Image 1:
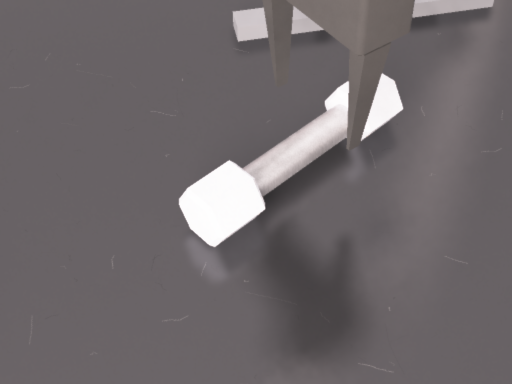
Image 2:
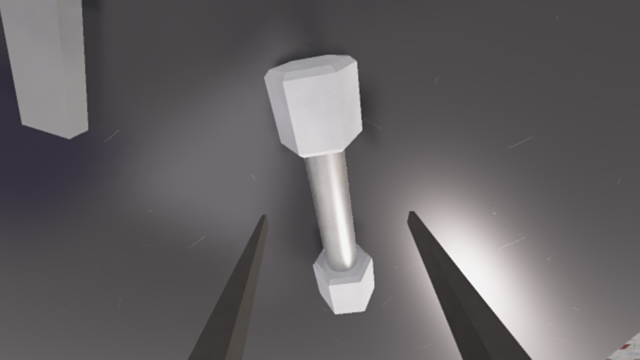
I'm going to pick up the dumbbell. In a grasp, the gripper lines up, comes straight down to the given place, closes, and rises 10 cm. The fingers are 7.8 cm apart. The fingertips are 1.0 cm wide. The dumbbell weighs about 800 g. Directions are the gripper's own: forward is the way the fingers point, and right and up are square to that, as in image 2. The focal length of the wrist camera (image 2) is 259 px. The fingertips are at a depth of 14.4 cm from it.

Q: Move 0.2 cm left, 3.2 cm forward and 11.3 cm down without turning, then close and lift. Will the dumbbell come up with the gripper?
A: No
